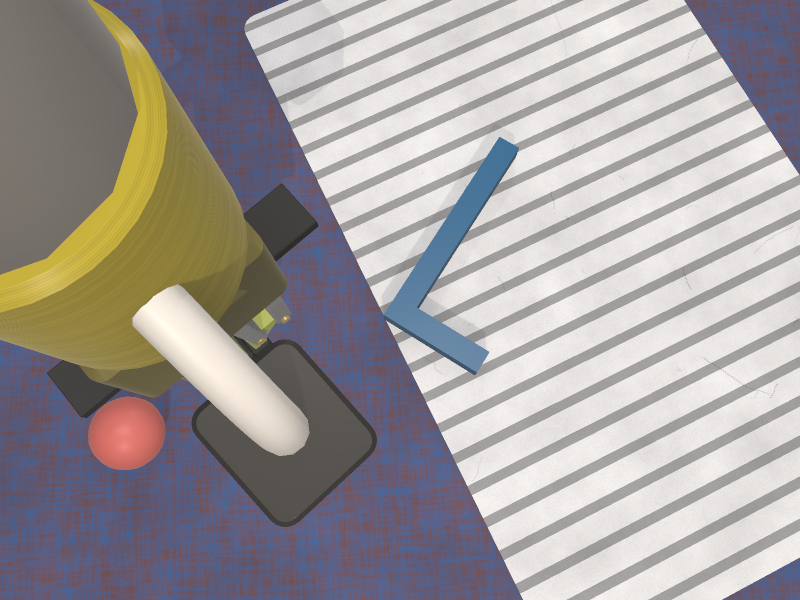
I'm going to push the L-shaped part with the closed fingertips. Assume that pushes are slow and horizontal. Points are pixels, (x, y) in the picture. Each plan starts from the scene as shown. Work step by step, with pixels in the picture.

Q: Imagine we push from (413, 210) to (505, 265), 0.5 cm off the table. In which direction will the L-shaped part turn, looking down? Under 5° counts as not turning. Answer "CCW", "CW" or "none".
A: Center of mass: (450, 261)
Looking along the push, its line passes 1.6 cm left of the center of mass.
Pushing on the left turns it clockwise.
Answer: CW

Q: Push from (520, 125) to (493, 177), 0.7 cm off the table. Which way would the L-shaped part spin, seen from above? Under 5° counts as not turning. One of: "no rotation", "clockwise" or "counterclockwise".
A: Center of mass: (450, 261)
The line of the push goes through the center of mass.
That leaves almost no lever to turn it.
Answer: no rotation

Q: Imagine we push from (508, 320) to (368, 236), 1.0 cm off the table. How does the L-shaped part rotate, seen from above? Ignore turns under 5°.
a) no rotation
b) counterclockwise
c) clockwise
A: Center of mass: (450, 261)
Looking along the push, its line passes 1.4 cm left of the center of mass.
Pushing on the left turns it clockwise.
Answer: c

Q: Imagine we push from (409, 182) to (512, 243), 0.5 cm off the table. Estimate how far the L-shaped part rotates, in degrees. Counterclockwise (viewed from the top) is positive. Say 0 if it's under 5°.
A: Center of mass: (450, 261)
Looking along the push, its line passes 3.1 cm left of the center of mass.
Pushing on the left turns it clockwise.
Answer: -38

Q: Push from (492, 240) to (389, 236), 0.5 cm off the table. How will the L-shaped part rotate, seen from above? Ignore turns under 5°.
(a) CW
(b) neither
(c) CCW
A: Center of mass: (450, 261)
Looking along the push, its line passes 1.5 cm right of the center of mass.
Pushing on the right turns it counterclockwise.
Answer: c

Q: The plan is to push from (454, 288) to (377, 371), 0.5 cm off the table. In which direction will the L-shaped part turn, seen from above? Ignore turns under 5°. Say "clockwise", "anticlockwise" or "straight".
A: Center of mass: (450, 261)
Looking along the push, its line passes 1.3 cm left of the center of mass.
Pushing on the left turns it clockwise.
Answer: clockwise

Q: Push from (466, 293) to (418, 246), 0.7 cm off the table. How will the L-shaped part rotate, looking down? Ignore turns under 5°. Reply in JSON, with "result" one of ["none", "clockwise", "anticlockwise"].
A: Center of mass: (450, 261)
Looking along the push, its line passes 0.8 cm left of the center of mass.
Pushing on the left turns it clockwise.
Answer: {"result": "clockwise"}

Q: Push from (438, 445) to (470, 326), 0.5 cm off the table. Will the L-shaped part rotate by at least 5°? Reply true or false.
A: Center of mass: (450, 261)
Looking along the push, its line passes 2.2 cm right of the center of mass.
Pushing on the right turns it counterclockwise.
Answer: true
